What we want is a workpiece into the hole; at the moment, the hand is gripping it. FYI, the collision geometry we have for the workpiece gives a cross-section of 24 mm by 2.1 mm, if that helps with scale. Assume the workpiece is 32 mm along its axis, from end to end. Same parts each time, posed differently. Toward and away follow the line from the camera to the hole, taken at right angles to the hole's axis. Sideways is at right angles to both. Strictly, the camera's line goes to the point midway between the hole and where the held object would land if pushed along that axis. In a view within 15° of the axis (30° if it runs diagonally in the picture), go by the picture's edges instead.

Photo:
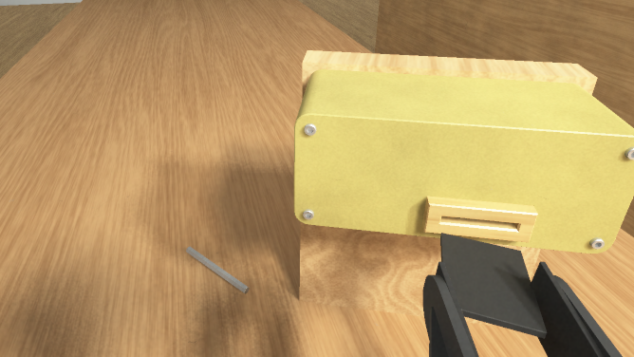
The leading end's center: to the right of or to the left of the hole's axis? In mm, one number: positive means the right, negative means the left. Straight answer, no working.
-2.1
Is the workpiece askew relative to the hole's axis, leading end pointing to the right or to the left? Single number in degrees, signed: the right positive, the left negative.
6
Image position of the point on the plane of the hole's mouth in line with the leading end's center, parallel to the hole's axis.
[475, 232]

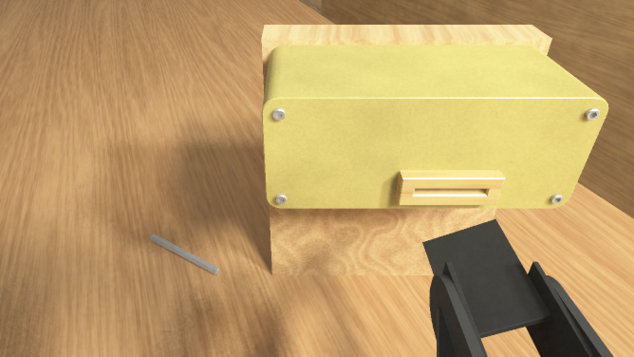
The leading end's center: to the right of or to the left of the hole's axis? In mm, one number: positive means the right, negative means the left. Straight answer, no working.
-2.9
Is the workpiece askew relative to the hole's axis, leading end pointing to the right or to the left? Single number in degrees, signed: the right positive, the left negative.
-1
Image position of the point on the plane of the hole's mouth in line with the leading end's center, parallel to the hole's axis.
[447, 207]

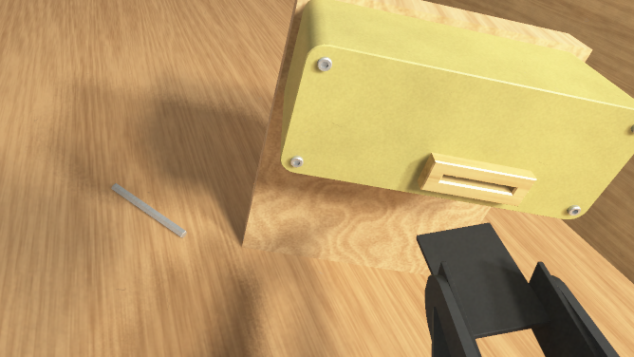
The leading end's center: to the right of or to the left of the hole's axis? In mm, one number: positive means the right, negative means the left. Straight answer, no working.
-13.1
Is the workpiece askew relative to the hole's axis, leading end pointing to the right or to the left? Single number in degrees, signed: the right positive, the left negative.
-5
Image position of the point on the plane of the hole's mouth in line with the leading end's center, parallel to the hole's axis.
[446, 215]
